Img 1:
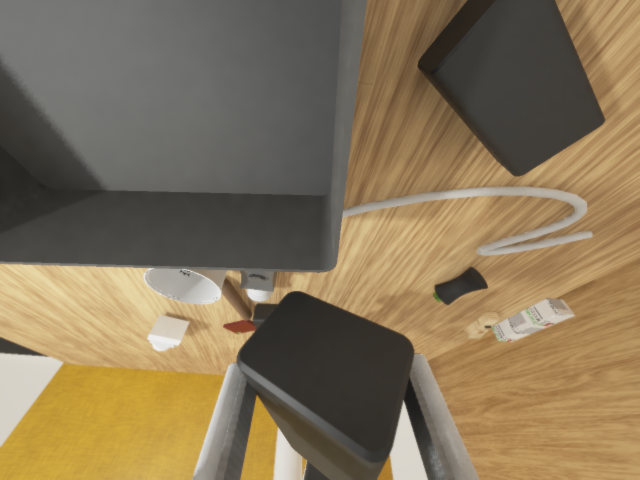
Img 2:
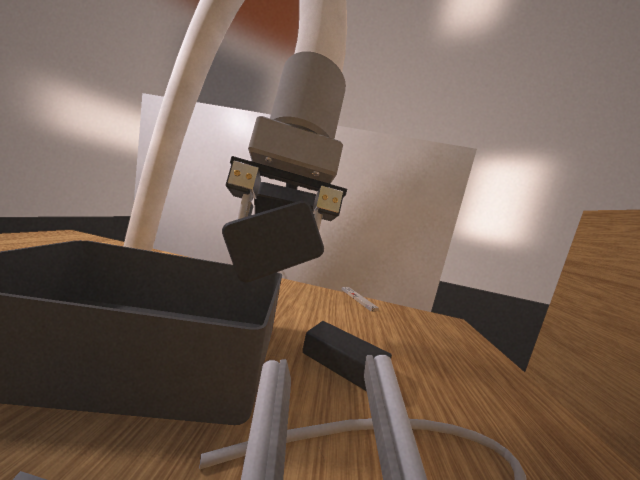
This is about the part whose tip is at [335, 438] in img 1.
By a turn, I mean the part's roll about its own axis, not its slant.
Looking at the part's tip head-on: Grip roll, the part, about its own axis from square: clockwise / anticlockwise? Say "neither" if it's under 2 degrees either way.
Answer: Anticlockwise

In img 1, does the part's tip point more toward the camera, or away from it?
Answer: Away

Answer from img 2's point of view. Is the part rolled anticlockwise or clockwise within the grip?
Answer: Anticlockwise

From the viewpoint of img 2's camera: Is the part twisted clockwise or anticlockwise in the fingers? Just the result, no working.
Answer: Anticlockwise

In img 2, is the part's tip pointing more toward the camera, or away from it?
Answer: Toward
